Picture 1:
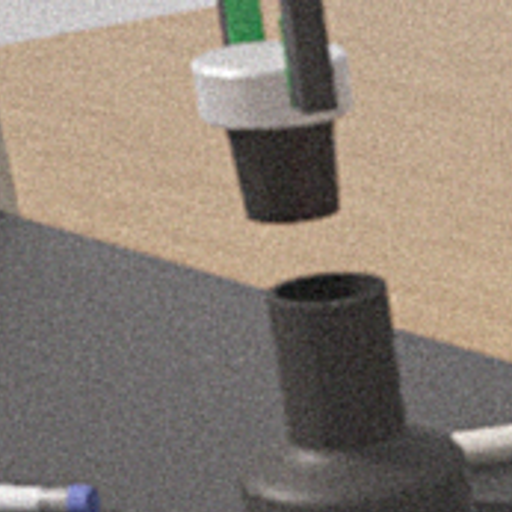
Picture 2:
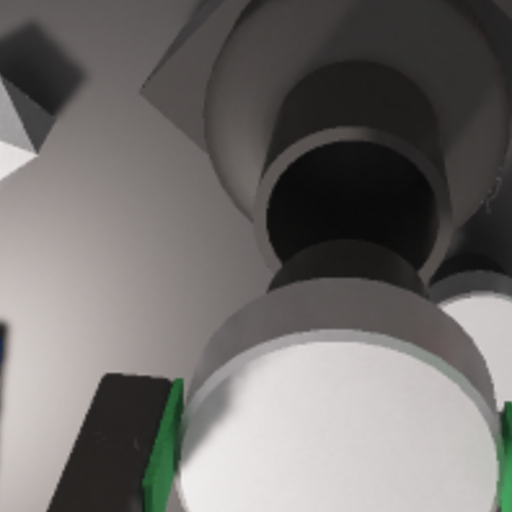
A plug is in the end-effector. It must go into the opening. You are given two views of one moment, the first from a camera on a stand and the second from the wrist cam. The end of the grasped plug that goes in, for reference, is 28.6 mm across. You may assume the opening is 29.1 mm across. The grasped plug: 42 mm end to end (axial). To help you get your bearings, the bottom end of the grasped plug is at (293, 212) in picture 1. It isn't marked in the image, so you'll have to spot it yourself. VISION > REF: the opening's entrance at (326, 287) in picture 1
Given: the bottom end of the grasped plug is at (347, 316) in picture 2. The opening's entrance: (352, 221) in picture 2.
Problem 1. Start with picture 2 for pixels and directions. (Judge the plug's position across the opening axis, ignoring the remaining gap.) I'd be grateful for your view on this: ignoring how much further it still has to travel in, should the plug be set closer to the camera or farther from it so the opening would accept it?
closer

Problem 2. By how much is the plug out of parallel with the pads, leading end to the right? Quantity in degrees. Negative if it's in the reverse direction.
0
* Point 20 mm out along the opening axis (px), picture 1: (316, 217)
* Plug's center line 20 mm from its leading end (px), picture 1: (282, 139)
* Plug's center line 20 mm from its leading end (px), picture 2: (343, 383)
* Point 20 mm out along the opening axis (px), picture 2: (350, 273)
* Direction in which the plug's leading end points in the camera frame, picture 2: [0.06, -0.37, 0.93]
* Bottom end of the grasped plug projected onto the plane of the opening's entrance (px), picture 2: (350, 254)
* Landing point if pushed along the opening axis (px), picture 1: (305, 291)
